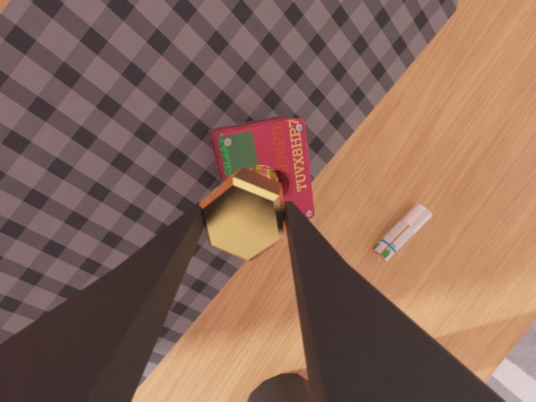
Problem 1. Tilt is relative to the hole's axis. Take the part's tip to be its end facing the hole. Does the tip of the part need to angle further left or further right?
Further left

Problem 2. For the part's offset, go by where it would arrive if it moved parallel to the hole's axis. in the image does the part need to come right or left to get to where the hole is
right

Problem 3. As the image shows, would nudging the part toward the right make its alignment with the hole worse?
No

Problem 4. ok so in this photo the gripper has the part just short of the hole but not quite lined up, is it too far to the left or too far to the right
too far to the left

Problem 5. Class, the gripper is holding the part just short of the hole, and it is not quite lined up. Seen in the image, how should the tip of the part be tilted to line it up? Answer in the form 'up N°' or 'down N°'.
down 2°

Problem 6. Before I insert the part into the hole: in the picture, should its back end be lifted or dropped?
Lifted

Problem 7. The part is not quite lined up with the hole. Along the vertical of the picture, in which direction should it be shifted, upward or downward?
Downward
